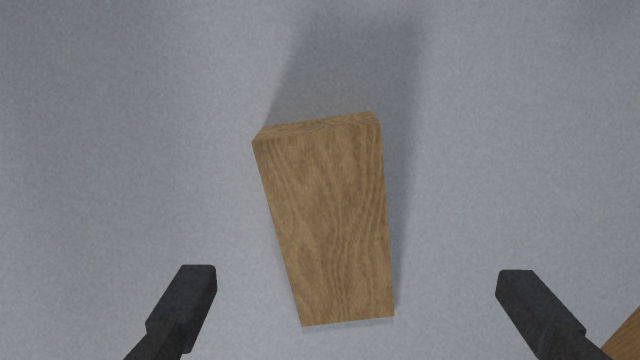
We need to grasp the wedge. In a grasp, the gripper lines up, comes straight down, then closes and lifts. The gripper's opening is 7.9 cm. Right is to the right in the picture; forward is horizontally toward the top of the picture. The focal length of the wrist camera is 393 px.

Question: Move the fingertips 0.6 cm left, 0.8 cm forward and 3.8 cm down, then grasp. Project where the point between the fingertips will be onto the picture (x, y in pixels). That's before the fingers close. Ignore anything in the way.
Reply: (332, 203)

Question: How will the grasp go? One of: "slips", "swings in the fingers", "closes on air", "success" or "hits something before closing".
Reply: success
